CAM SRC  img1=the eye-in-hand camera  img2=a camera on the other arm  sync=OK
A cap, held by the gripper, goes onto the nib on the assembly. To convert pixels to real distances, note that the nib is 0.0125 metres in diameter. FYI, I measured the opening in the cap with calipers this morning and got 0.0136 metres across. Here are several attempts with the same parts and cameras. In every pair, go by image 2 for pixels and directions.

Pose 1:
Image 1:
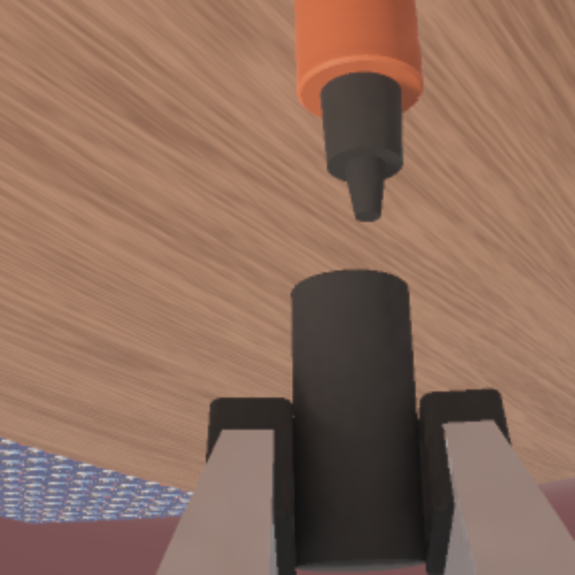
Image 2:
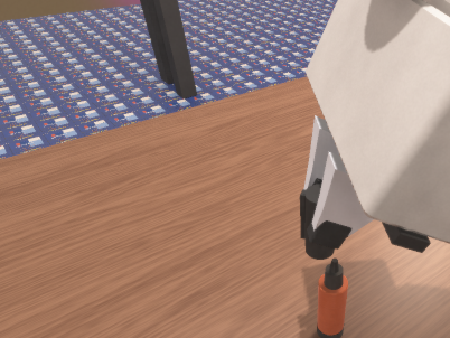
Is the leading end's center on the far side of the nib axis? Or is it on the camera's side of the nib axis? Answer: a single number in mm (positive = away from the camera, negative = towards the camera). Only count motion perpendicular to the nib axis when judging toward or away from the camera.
0.6

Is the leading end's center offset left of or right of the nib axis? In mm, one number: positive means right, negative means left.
-9.3

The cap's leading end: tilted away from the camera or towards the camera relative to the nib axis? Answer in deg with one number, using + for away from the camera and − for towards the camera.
0

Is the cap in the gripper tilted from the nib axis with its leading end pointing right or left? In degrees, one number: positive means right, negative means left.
0

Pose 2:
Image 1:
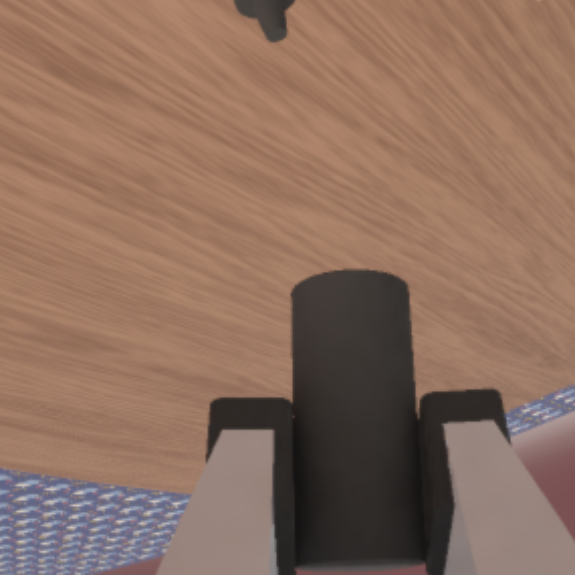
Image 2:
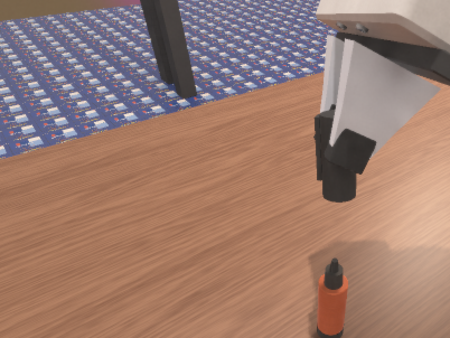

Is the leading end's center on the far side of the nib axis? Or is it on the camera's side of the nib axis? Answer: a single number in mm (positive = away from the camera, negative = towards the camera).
0.0

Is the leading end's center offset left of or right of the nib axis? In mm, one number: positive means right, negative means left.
0.0

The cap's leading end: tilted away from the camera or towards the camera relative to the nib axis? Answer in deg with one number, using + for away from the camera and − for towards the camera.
-12

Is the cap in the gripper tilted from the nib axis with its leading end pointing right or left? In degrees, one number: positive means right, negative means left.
4

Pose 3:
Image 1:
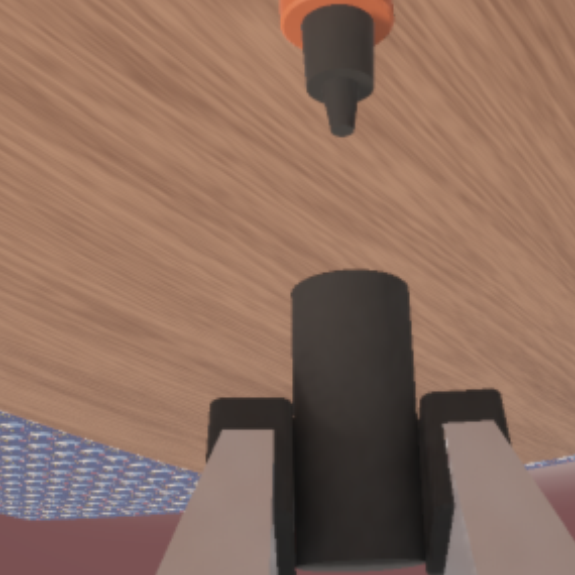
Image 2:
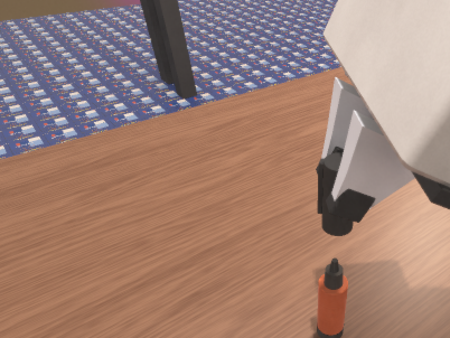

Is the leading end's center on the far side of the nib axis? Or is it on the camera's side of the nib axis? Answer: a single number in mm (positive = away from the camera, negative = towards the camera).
0.0

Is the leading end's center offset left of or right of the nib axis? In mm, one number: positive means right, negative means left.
0.0

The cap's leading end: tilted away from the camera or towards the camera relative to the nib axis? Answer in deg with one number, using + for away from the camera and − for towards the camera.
0

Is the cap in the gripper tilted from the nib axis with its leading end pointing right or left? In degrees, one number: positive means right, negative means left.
0
